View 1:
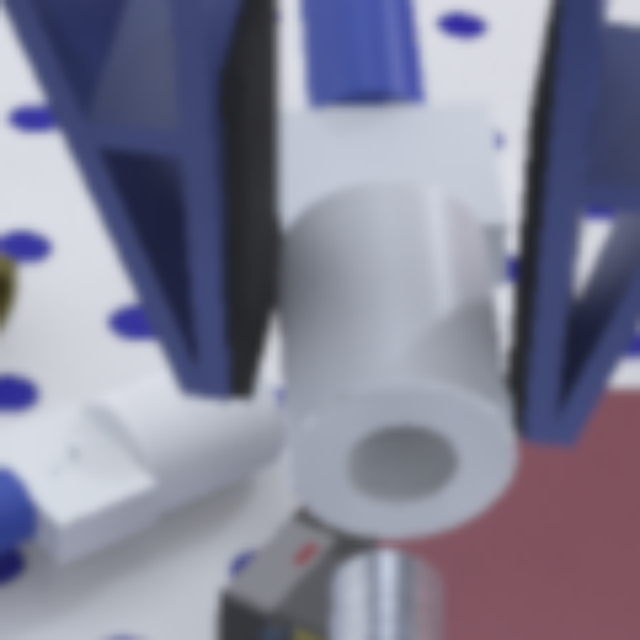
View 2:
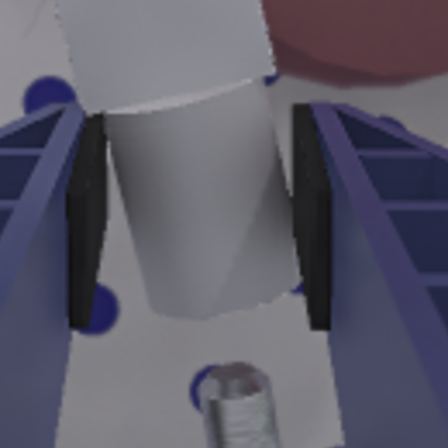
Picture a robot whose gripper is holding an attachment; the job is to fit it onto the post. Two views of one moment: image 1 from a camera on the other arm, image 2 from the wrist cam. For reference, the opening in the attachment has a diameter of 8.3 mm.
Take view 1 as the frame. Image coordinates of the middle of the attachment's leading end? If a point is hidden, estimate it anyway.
[401, 464]
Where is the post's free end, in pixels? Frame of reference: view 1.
[387, 571]
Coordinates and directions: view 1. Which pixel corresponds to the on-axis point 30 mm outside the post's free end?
[389, 274]
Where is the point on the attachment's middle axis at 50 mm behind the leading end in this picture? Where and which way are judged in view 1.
[359, 33]
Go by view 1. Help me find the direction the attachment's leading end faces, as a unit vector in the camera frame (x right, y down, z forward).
[0.06, 0.77, -0.64]
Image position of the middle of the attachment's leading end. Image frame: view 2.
[227, 288]
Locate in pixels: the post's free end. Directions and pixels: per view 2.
[232, 371]
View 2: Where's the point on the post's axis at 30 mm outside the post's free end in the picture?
[187, 94]
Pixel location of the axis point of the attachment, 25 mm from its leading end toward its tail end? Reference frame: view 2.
[172, 55]
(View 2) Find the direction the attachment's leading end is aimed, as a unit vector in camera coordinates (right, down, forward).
[0.23, 0.96, 0.16]
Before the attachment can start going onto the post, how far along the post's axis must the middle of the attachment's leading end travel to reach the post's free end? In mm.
9.3 mm
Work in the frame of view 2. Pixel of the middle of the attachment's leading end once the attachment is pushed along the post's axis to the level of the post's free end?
[241, 373]
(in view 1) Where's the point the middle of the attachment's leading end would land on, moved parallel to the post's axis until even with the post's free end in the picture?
[401, 563]
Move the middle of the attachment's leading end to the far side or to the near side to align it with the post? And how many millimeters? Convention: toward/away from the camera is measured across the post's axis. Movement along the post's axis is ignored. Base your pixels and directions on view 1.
Far side, 0.8 mm
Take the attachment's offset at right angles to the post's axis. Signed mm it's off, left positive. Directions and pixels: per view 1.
-1.0 mm
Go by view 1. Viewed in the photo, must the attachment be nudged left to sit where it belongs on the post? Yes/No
Yes
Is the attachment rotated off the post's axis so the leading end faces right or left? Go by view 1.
Right
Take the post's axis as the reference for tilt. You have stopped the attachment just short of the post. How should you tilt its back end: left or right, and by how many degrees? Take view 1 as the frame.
Right, 4°
